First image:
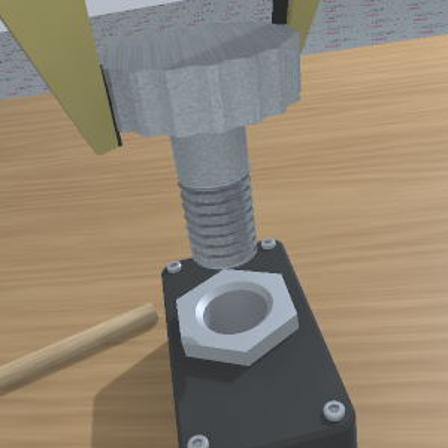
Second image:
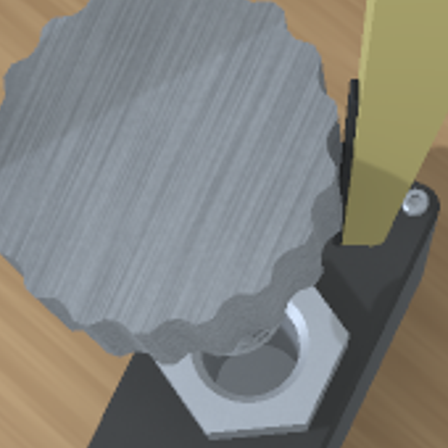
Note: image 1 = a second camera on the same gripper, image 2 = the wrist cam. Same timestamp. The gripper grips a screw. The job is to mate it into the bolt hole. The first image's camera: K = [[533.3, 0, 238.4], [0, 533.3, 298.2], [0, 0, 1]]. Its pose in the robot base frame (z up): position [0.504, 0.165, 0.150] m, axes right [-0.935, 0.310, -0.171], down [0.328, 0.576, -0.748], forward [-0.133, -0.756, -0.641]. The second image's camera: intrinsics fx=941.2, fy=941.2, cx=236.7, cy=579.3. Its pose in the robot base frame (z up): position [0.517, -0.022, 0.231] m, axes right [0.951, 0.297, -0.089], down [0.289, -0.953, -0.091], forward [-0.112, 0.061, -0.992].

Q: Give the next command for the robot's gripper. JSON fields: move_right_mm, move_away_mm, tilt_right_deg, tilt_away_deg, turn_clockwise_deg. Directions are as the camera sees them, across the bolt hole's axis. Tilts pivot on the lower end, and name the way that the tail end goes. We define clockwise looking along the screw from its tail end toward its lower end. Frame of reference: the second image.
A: {"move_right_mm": 1.2, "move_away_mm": -0.3, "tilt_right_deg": 6, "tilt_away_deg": 0, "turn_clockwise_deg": 0}

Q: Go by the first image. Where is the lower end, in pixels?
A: (224, 252)

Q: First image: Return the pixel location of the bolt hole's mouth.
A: (233, 306)

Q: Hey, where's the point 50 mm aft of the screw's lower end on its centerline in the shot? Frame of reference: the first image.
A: (199, 73)

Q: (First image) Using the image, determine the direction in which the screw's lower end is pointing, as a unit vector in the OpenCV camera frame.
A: [0.11, 0.80, 0.59]

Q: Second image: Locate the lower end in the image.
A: (234, 307)

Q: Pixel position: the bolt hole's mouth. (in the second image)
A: (249, 344)

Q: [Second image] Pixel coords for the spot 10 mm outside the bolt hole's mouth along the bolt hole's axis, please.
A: (245, 327)

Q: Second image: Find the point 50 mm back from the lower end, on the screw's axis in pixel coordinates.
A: (165, 176)

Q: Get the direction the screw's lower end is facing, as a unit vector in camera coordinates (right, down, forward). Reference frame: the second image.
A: [0.18, 0.07, 0.98]

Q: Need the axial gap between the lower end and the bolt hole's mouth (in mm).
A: 20.8 mm

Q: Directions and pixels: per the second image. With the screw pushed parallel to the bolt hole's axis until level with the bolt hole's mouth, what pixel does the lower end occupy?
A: (243, 344)

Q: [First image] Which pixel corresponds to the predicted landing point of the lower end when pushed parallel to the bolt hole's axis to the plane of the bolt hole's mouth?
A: (237, 304)

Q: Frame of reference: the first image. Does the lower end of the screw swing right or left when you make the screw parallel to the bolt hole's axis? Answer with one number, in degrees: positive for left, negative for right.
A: -4.3

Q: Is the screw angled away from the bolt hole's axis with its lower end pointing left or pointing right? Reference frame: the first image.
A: left
